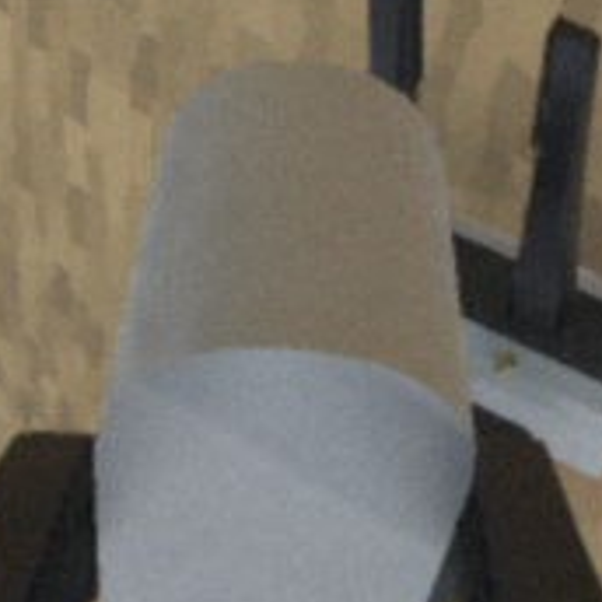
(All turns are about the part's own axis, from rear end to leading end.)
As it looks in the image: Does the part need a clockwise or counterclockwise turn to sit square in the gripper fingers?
counterclockwise
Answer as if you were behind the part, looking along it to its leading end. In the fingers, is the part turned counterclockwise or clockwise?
clockwise
